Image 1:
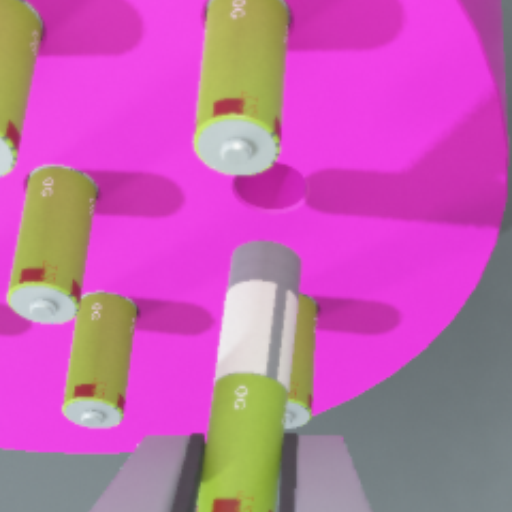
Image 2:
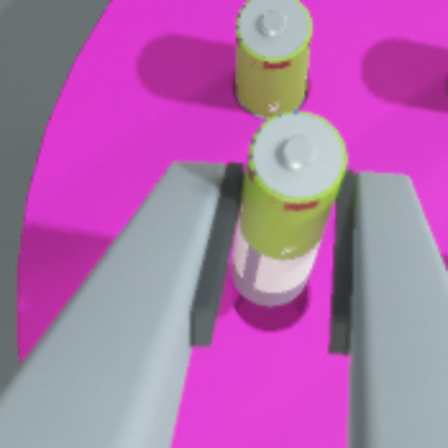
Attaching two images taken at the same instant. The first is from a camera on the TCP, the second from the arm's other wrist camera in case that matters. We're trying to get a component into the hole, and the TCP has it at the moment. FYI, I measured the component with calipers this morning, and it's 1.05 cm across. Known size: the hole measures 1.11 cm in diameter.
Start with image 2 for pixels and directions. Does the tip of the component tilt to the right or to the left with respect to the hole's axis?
left
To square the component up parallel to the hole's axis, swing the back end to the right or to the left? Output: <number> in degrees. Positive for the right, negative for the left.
-3
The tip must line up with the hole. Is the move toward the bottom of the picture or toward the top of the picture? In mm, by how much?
0 mm
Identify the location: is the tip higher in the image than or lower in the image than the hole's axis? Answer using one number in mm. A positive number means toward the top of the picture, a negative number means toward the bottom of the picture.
0
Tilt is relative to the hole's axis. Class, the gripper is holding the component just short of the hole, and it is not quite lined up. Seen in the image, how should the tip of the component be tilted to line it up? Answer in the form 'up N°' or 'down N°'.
up 2°
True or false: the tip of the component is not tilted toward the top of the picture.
True
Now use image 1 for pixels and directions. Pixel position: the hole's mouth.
(270, 188)
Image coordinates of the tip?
(267, 259)
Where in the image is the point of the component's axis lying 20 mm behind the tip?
(252, 377)
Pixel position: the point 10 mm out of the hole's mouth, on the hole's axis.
(267, 241)
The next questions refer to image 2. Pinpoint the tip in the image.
(269, 269)
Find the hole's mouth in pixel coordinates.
(269, 292)
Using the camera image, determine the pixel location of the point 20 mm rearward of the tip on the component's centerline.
(280, 224)
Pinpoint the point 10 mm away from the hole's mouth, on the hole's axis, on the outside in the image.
(270, 275)
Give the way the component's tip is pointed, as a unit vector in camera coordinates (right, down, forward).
[-0.13, 0.32, 0.94]
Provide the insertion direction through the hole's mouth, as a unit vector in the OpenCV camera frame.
[-0.08, 0.29, 0.95]
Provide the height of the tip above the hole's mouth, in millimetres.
13 mm
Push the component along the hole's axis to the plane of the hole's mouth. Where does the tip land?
(268, 292)
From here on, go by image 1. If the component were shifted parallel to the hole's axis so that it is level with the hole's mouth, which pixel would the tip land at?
(271, 188)
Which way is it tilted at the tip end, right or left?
right
